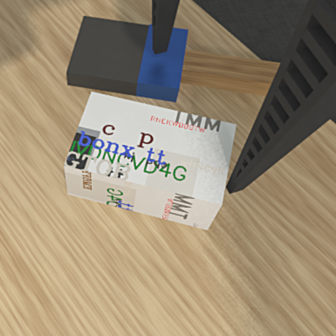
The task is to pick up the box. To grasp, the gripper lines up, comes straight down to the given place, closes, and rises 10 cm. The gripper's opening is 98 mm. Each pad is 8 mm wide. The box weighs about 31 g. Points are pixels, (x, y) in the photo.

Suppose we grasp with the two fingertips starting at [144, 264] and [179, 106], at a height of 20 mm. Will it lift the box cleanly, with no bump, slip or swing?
Yes.
